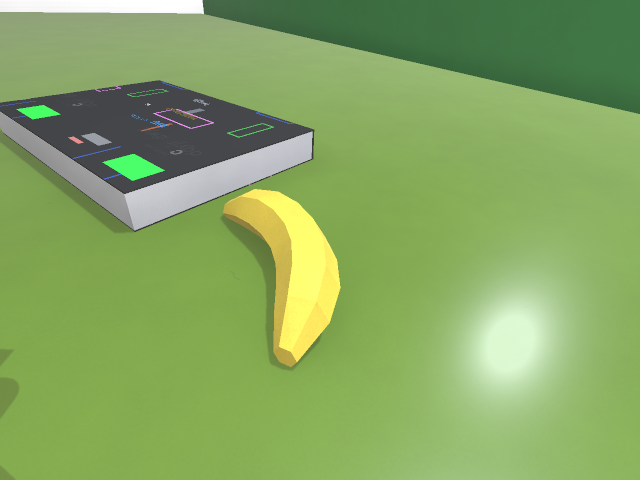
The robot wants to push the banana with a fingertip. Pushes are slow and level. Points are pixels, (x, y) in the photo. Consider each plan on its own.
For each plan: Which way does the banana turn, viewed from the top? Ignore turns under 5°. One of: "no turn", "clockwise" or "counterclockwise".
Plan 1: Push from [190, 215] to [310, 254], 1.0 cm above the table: clockwise
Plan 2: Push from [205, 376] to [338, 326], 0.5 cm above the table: counterclockwise
